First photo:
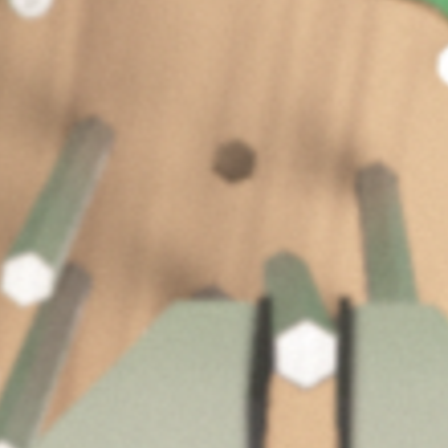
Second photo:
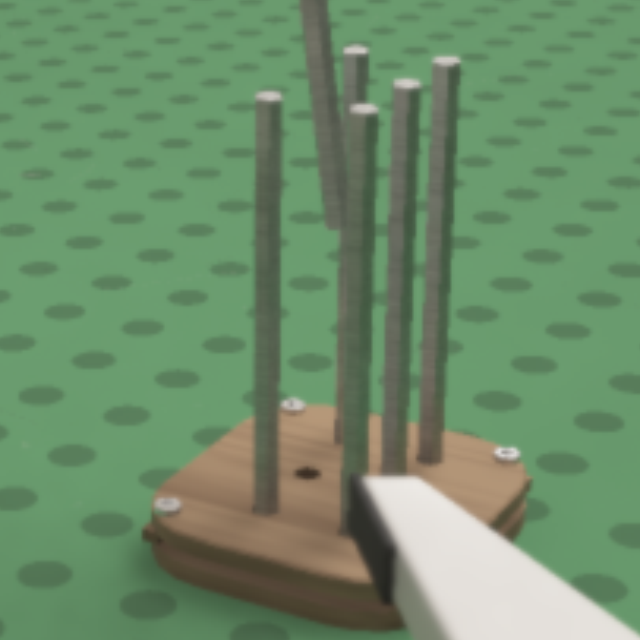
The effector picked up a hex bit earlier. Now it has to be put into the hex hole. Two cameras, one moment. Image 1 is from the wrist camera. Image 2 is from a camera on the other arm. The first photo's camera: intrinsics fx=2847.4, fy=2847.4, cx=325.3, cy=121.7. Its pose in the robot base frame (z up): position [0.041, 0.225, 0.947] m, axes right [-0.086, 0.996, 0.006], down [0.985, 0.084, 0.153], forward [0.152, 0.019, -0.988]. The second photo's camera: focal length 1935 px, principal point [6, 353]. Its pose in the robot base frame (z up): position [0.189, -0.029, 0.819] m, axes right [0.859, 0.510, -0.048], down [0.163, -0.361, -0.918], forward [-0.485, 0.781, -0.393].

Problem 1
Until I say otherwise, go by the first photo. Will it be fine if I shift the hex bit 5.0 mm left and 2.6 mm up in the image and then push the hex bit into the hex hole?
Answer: No. Swing the hex bit's rear end 8 degrees down in the image, pivoting on its tip. Turn it 9 degrees clockwise, as seen from its rear end. Then make that move, and guide it straight in.
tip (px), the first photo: [284, 273]
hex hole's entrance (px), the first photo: [234, 161]
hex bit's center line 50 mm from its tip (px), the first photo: [298, 326]
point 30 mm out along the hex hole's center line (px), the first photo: [225, 221]
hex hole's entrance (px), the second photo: [307, 473]
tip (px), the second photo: [338, 227]
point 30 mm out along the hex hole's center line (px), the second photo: [310, 293]
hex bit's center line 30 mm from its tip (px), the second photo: [316, 27]
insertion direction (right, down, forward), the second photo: [0.05, 0.92, 0.39]
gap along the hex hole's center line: 38.9 mm
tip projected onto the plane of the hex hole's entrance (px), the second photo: [333, 462]
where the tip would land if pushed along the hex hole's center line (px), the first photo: [287, 189]
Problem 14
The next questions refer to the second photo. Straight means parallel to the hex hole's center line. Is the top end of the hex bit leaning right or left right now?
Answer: Left
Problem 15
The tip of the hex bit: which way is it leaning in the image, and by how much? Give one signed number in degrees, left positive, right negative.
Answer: -7°
